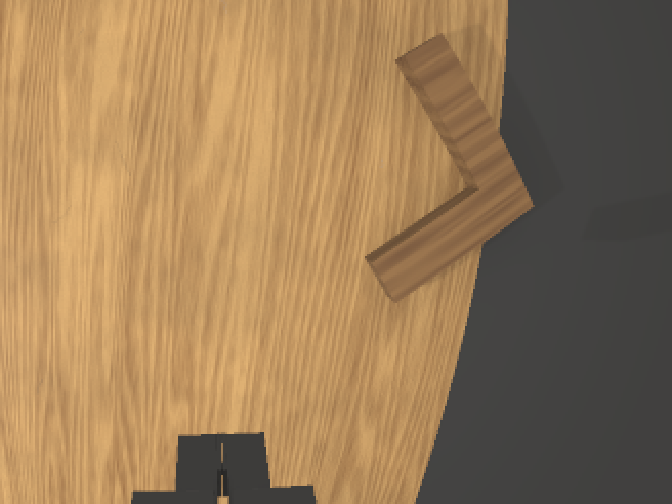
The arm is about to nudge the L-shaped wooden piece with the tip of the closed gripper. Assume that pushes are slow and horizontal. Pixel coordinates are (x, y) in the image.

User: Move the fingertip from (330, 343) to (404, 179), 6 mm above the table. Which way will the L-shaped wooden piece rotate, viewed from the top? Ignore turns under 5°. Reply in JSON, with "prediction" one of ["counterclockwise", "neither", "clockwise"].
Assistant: {"prediction": "clockwise"}

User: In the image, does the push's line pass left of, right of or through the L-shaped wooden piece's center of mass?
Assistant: Left of it

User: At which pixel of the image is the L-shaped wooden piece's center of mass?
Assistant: (455, 177)

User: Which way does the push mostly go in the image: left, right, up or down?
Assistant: up
